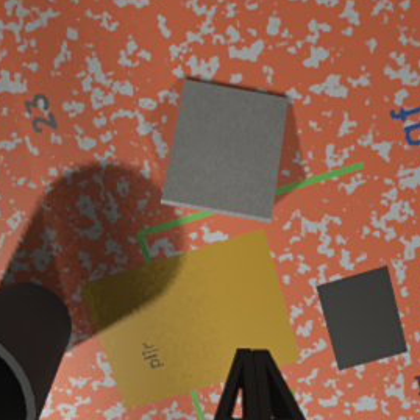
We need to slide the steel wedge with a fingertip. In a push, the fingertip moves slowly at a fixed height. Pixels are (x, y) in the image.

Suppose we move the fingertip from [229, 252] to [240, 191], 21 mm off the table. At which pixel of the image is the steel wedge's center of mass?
[222, 166]

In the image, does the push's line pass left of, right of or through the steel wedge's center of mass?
Right of it

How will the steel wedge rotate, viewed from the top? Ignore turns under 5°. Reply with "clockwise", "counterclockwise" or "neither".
counterclockwise
